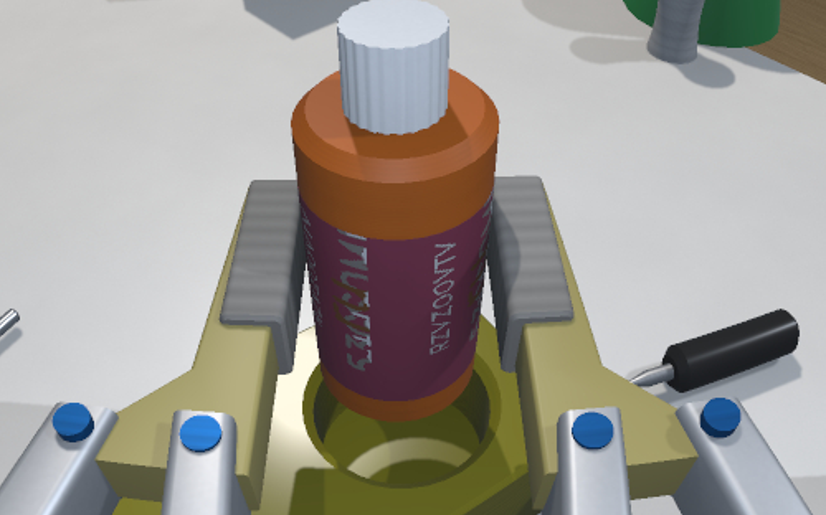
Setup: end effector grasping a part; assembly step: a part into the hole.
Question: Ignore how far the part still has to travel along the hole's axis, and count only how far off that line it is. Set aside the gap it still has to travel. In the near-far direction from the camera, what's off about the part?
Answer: It's too far from the camera.
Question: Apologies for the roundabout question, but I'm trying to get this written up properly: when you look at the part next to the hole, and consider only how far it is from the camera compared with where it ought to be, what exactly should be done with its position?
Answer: Move it closer to the camera
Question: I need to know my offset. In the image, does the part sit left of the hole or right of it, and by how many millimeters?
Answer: Left of it, 0.9 mm
